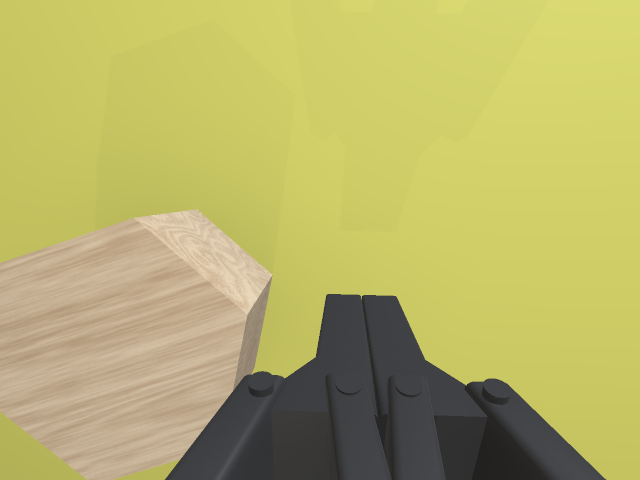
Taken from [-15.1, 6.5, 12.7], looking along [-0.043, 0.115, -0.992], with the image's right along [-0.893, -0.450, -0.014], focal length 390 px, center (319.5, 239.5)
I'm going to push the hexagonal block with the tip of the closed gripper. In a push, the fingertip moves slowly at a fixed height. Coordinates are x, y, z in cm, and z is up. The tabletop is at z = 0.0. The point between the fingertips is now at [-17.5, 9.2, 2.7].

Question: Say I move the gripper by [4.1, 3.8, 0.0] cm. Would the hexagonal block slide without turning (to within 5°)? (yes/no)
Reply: no

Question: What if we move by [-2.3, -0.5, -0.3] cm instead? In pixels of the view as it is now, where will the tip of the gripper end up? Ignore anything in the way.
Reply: [440, 345]
